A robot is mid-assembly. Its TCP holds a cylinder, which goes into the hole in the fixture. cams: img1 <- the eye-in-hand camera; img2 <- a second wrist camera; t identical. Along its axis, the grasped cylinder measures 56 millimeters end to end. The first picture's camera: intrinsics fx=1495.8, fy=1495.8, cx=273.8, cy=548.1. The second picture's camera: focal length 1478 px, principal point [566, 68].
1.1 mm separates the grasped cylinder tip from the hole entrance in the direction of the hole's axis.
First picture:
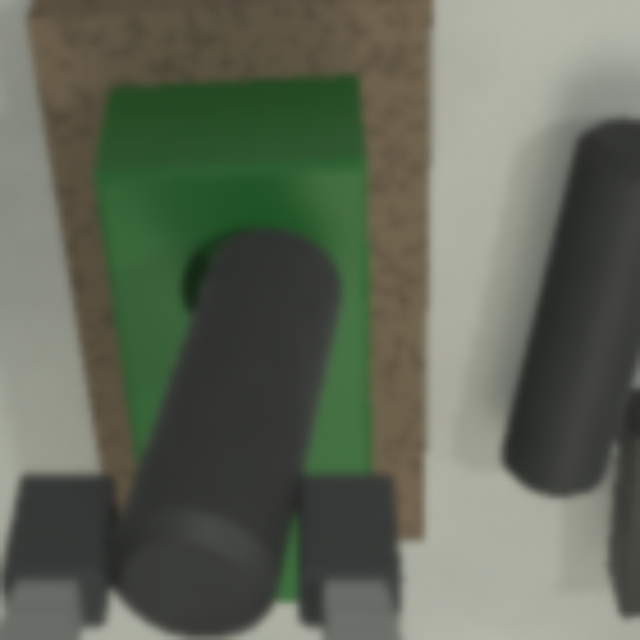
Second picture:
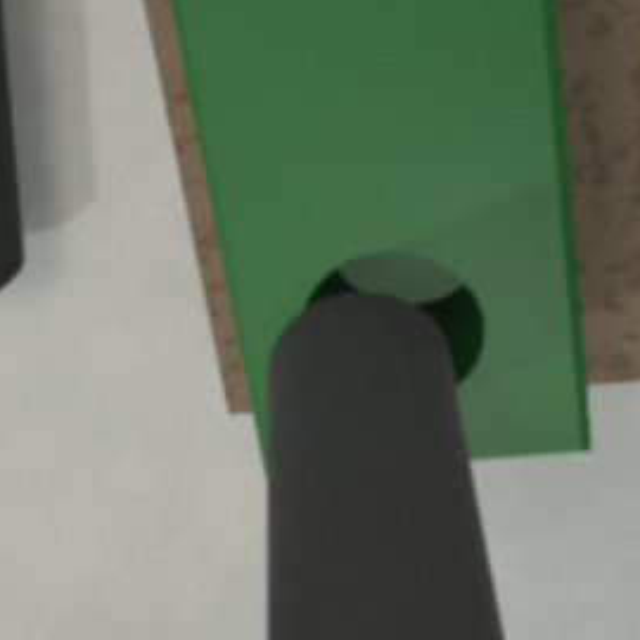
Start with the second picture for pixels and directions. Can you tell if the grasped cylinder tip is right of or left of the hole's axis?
left
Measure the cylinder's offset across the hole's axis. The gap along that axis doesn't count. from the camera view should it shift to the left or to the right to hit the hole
to the right
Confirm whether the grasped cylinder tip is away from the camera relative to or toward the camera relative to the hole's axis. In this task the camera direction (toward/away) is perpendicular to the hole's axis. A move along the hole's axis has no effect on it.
away
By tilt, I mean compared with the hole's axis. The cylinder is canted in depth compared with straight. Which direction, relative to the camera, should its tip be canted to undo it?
Toward the camera
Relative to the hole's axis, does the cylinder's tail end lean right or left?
right
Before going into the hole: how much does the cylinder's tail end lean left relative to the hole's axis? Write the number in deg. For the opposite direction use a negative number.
-9
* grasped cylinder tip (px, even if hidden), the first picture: [277, 280]
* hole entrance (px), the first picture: [250, 290]
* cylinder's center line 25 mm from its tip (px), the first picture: [242, 400]
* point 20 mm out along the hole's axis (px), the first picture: [248, 384]
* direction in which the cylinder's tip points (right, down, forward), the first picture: [0.15, -0.65, 0.74]
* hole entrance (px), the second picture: [393, 331]
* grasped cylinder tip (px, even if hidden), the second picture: [358, 357]
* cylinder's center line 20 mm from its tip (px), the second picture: [372, 501]
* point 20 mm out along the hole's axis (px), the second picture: [374, 474]
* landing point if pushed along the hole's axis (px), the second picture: [359, 350]
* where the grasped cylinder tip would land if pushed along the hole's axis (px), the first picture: [277, 275]
